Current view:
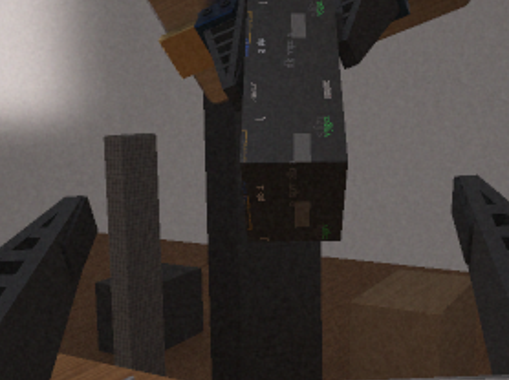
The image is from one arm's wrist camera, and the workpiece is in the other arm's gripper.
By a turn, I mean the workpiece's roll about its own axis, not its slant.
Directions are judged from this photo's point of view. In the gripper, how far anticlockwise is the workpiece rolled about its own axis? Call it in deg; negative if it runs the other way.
-26

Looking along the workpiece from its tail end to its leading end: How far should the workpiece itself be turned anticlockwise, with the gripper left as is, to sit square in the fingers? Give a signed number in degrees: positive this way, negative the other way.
-26

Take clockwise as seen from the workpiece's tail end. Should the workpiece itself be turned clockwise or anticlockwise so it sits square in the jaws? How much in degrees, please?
26 degrees clockwise

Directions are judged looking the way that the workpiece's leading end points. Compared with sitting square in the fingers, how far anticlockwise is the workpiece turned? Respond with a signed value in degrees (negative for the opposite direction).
26
